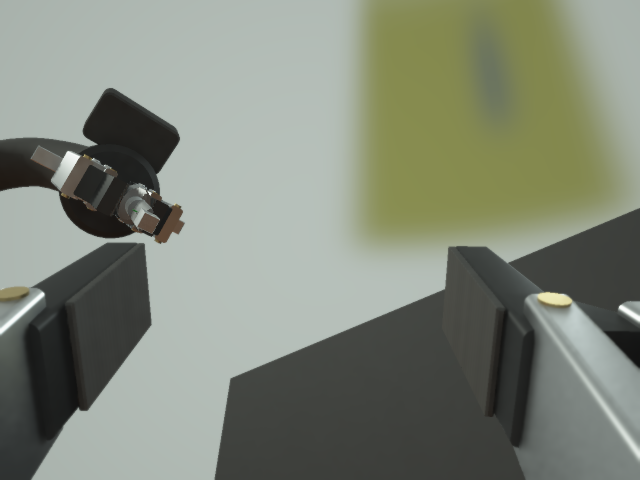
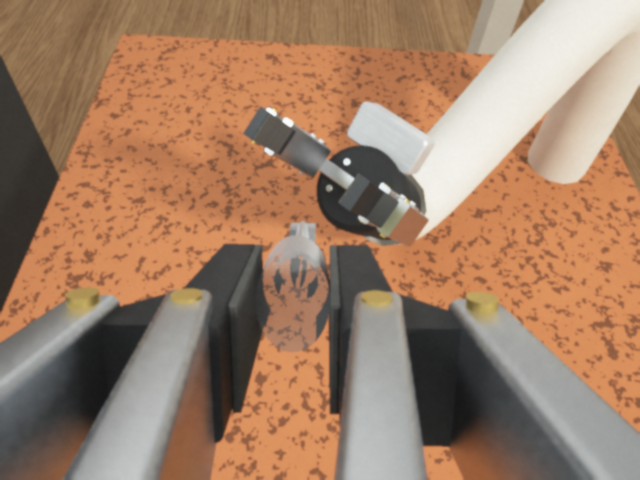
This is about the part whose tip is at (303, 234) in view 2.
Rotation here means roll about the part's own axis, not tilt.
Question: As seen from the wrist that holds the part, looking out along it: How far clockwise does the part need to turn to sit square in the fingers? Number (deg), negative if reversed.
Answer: -1.2
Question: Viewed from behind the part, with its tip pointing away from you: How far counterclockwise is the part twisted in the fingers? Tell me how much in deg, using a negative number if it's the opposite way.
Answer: -1.2
